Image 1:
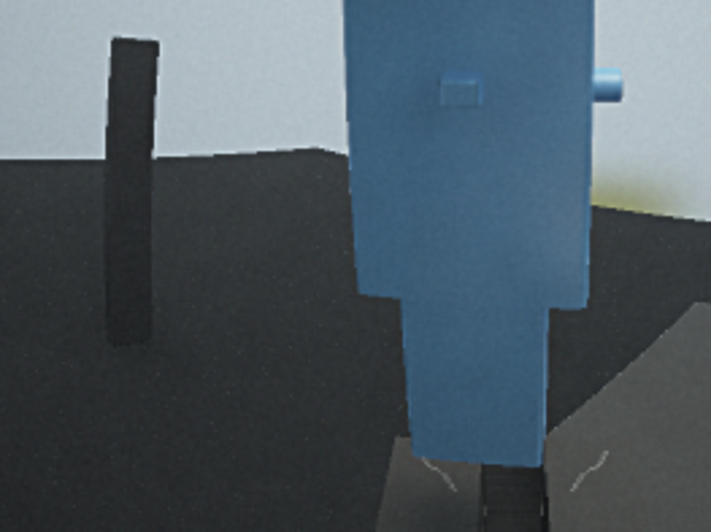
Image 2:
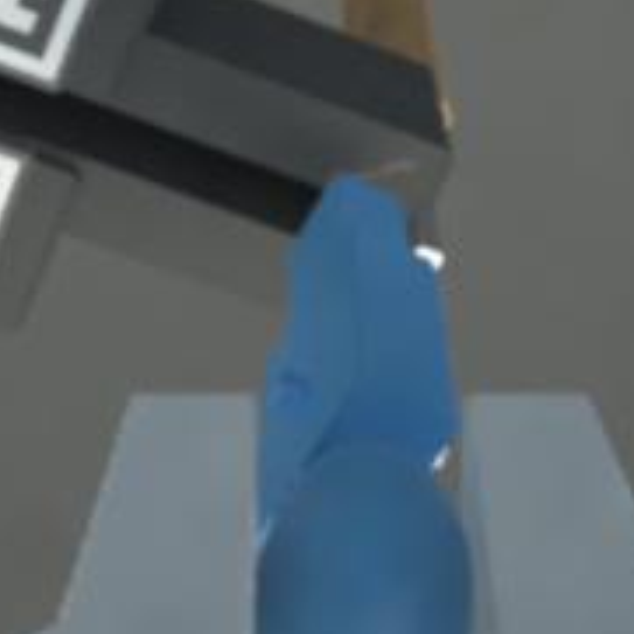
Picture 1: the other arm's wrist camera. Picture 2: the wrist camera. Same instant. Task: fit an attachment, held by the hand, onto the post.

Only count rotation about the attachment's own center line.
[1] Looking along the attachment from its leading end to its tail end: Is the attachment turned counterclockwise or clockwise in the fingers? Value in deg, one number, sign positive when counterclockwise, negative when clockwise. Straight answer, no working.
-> 28
